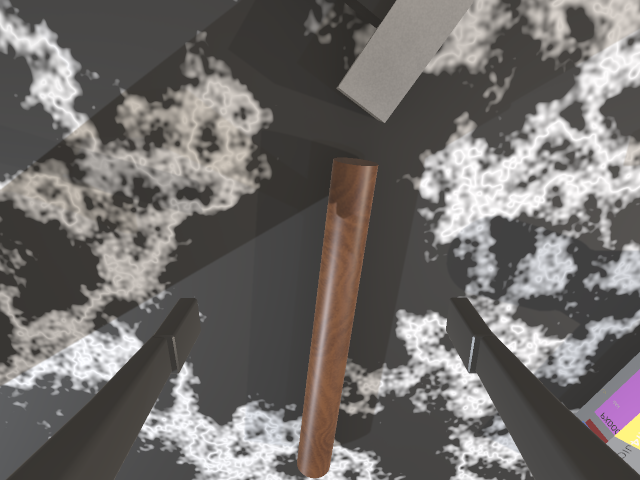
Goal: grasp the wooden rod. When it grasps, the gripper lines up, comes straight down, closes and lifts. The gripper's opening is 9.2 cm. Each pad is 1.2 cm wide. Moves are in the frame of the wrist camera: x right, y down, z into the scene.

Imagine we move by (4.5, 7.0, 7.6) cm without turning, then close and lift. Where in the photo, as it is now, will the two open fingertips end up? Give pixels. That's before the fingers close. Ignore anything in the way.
(319, 412) and (482, 412)

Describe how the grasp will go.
A finger hits the wooden rod on the way in.
